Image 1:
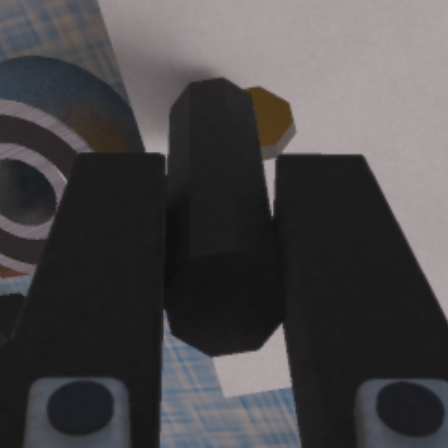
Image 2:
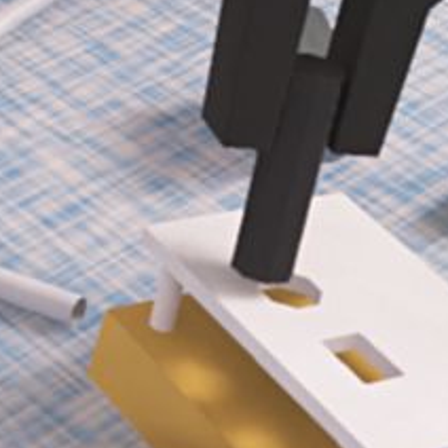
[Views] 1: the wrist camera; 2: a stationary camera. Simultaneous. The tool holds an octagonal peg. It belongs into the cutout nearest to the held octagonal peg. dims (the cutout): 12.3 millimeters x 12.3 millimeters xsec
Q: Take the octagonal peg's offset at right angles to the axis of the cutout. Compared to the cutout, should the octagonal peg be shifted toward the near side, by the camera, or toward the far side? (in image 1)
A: Toward the far side, 3 mm.

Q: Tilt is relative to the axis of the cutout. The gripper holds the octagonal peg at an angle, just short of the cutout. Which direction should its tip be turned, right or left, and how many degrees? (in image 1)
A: Right, 3 degrees

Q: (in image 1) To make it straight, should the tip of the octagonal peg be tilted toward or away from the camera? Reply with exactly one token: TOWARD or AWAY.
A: TOWARD
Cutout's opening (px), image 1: [251, 125]
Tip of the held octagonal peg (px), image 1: [213, 117]
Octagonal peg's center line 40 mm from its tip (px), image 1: [224, 290]
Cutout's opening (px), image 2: [290, 289]
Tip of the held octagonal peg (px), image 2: [261, 269]
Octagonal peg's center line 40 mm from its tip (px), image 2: [309, 76]
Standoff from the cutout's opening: 3 mm
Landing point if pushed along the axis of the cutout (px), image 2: [258, 281]
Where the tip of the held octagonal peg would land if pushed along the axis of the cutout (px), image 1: [214, 107]
